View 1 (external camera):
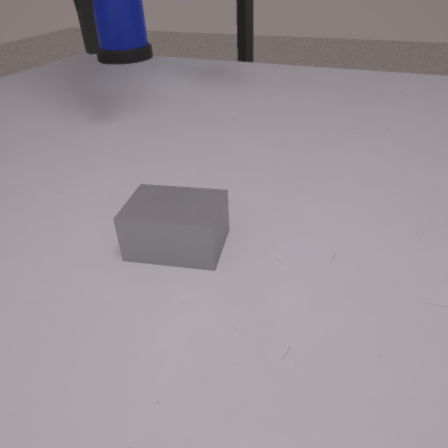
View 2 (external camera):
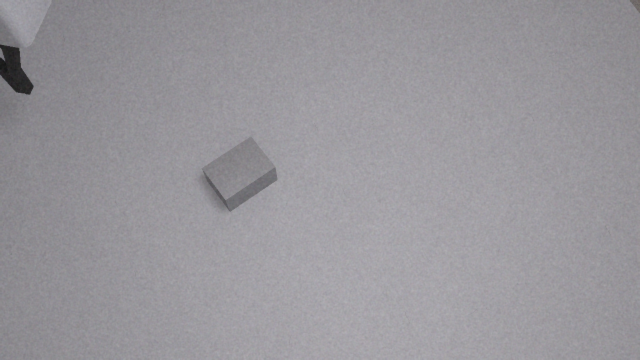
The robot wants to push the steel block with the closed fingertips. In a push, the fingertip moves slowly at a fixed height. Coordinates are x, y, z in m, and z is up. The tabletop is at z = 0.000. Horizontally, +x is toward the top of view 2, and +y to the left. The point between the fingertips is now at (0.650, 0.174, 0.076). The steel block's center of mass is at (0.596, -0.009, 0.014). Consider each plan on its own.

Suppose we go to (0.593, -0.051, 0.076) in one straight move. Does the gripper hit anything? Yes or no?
No

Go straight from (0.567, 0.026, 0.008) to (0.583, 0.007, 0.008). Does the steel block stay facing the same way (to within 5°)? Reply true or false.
true

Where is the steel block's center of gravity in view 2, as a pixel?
(240, 174)

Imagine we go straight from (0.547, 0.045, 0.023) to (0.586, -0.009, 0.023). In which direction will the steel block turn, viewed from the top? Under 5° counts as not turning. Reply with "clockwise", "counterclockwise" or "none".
counterclockwise

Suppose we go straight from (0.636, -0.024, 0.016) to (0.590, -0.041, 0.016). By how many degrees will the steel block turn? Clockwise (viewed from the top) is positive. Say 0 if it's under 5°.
49

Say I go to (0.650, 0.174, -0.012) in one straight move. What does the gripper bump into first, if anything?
The table

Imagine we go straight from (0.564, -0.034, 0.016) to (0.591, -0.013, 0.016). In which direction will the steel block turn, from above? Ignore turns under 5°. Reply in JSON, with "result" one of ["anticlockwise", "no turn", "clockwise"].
{"result": "no turn"}

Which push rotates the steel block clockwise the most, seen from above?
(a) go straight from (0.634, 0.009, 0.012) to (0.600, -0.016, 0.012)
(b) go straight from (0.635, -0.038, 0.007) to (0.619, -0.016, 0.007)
(a)

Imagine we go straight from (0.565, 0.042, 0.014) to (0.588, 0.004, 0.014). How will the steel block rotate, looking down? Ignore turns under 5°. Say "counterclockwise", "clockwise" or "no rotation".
no rotation
